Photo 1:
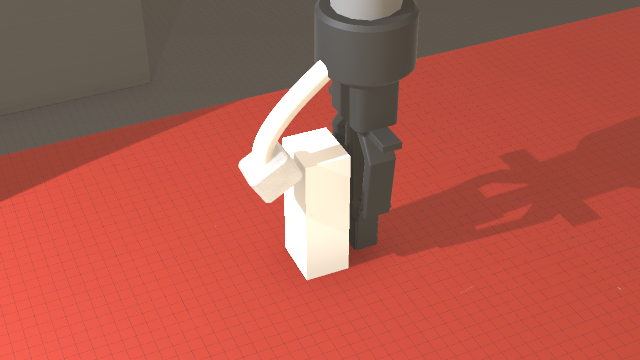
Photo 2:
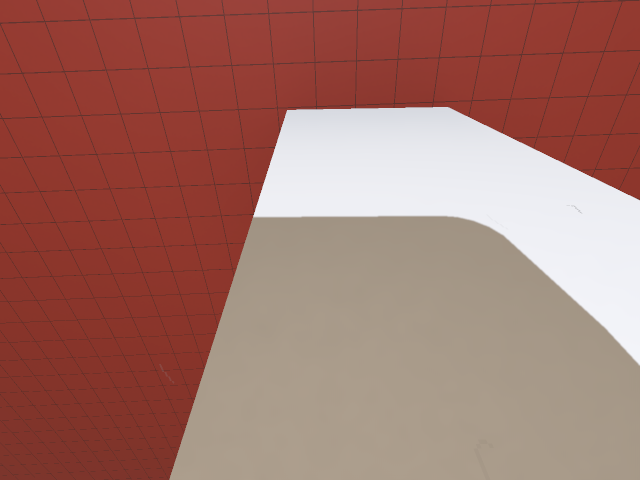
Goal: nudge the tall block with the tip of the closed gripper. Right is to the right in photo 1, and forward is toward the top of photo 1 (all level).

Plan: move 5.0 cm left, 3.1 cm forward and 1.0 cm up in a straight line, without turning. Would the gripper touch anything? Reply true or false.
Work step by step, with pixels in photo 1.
Path of the gripper's tip: (360, 239) to (294, 203)
Height above the table: 1.0 cm to 2.0 cm
After 1.0 cm, a finger hits the tall block at (338, 196).
Answer: true
